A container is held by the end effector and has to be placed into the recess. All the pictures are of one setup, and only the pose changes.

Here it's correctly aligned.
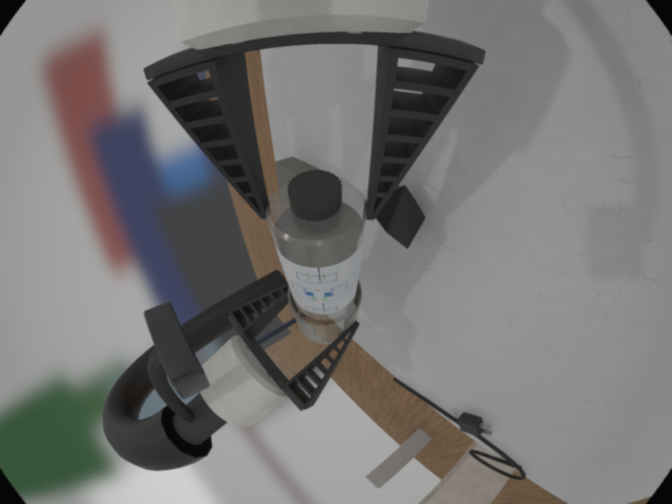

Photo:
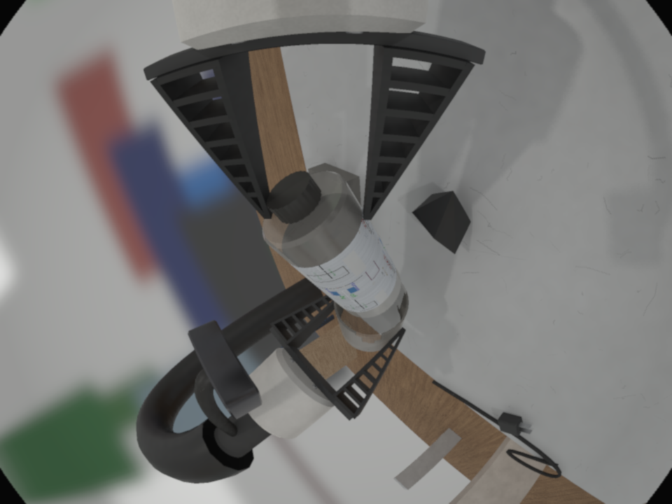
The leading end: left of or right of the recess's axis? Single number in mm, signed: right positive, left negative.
-2
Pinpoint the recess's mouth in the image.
[371, 300]
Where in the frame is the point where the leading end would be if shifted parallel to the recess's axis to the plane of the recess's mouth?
[369, 293]
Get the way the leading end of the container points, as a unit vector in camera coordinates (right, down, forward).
[0.46, 0.53, 0.71]
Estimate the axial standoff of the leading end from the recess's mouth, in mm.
12 mm

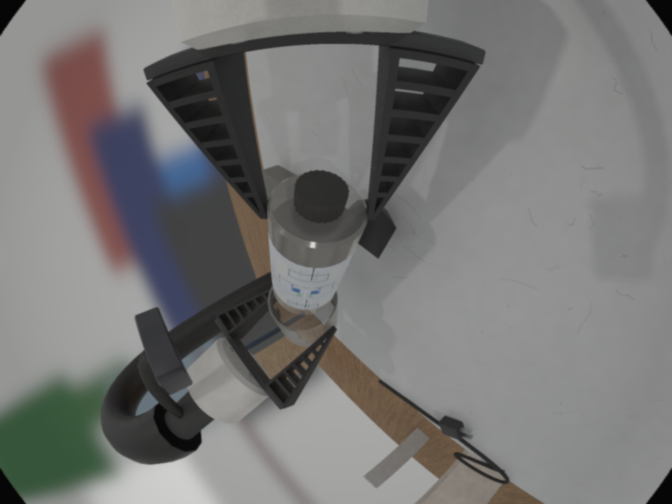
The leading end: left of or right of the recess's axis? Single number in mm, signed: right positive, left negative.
4
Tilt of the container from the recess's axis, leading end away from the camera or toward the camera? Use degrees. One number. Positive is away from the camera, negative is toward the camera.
6
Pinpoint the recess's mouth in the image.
[302, 298]
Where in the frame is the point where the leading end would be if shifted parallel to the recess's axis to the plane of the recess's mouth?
[305, 293]
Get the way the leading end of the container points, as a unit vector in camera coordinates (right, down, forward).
[-0.19, 0.53, 0.83]
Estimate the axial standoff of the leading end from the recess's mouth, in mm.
15 mm

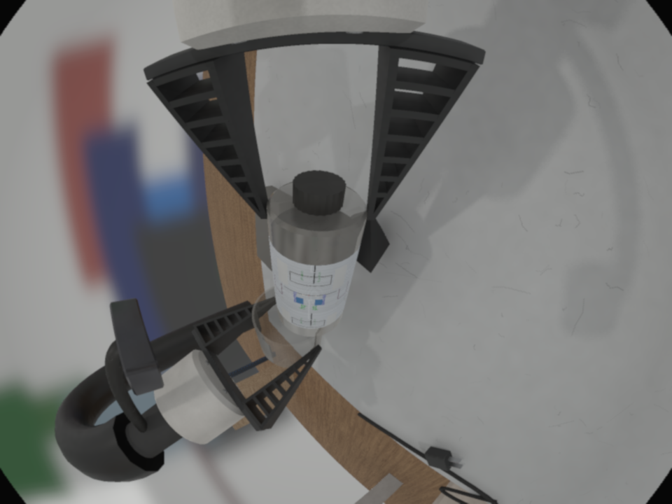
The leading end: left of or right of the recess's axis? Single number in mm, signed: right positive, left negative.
19
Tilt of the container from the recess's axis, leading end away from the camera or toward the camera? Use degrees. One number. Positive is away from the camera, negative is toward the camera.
0
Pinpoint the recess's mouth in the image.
[288, 312]
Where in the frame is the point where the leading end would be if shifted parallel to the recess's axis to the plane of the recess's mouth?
[309, 316]
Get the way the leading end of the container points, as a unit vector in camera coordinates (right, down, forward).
[-0.11, 0.71, 0.70]
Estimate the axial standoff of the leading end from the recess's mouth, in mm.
14 mm

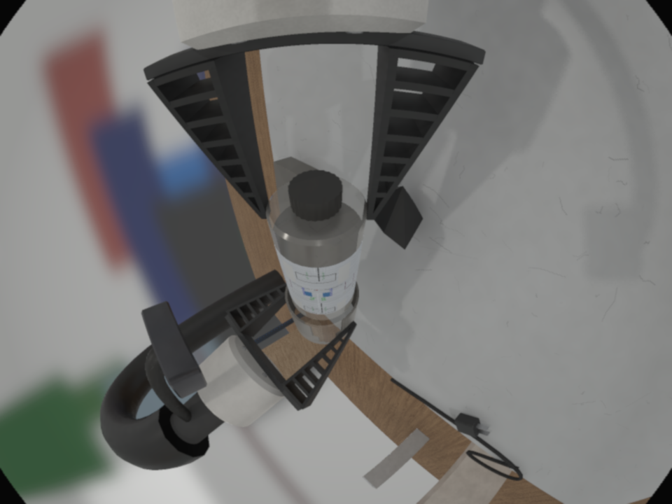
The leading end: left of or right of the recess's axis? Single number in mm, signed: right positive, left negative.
0
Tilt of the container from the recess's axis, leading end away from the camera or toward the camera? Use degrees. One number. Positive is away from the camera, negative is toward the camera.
0
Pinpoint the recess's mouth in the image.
[321, 292]
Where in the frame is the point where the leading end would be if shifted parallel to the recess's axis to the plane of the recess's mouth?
[322, 292]
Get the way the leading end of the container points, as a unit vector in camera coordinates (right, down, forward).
[-0.01, 0.58, 0.82]
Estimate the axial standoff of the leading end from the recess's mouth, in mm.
1 mm

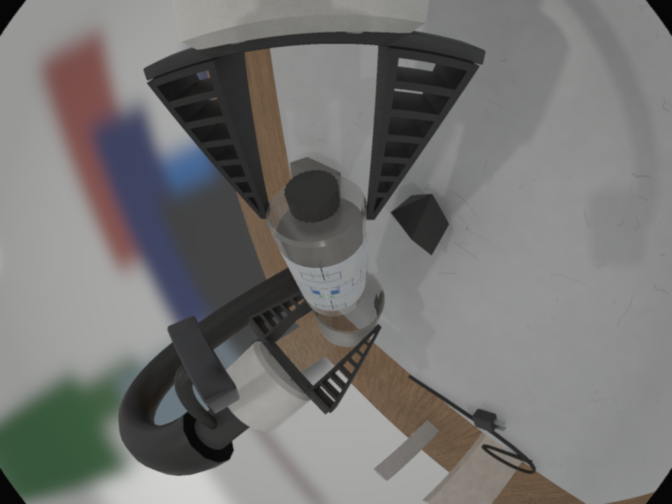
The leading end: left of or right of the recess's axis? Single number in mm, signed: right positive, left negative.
-12
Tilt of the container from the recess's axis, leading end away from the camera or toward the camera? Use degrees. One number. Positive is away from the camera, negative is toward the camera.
0
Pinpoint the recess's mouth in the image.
[347, 297]
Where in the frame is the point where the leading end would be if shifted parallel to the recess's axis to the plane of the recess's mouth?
[334, 289]
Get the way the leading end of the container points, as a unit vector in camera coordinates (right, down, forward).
[0.09, 0.54, 0.83]
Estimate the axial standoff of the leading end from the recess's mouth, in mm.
5 mm

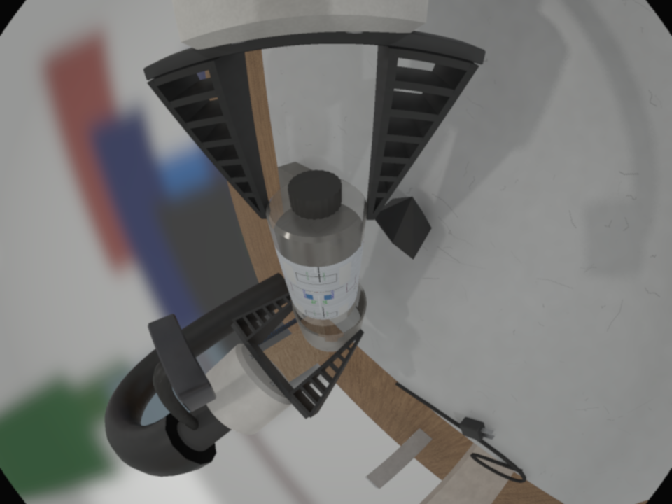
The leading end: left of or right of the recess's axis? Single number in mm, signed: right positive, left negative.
-4
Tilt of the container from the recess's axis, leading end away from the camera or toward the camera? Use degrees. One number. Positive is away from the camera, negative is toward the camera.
-4
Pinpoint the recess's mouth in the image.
[329, 301]
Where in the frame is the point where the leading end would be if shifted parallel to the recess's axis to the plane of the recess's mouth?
[324, 299]
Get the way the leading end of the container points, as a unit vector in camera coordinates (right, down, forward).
[0.01, 0.63, 0.78]
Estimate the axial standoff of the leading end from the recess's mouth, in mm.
5 mm

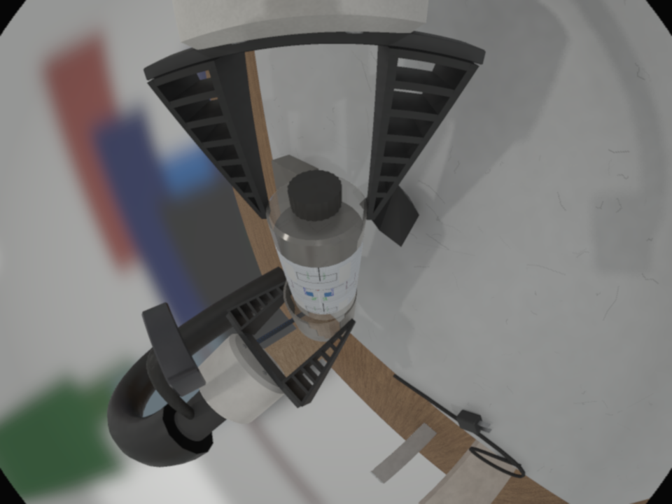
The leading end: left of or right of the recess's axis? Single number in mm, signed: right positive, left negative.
4
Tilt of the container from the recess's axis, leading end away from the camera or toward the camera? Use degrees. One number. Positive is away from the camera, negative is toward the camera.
-1
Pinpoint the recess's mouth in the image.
[319, 290]
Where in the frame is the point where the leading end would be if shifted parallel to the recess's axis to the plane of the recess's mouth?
[324, 292]
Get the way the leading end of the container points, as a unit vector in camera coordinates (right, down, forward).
[0.01, 0.58, 0.82]
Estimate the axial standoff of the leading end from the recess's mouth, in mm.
1 mm
